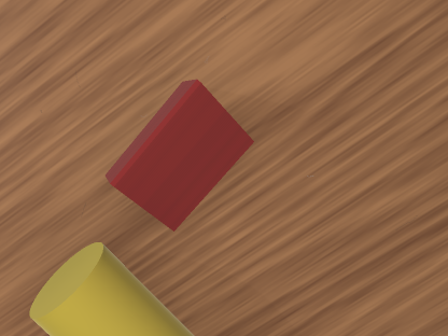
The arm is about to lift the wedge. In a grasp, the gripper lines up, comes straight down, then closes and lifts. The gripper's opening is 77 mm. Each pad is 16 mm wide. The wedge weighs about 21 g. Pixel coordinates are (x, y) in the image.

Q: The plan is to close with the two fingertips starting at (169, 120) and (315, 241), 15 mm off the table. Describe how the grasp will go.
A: A finger hits the wedge on the way in.
